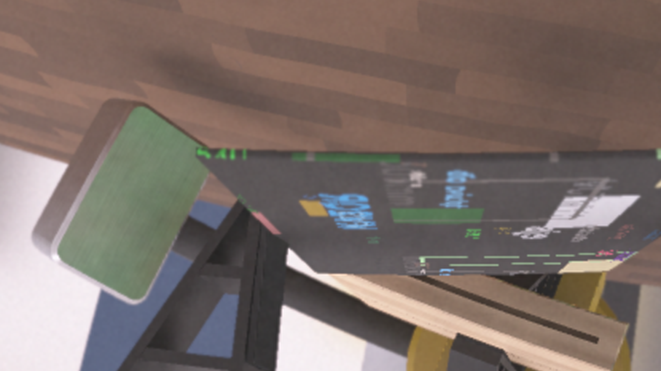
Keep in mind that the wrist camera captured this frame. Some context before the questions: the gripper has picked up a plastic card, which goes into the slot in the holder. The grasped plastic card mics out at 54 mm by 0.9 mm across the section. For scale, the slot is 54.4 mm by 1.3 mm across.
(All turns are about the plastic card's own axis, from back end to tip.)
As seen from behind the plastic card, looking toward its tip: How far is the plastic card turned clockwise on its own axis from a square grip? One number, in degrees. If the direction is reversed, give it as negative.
-2
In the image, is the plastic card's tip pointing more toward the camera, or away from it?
Away
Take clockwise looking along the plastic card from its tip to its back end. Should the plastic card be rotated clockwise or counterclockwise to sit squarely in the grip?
Counterclockwise
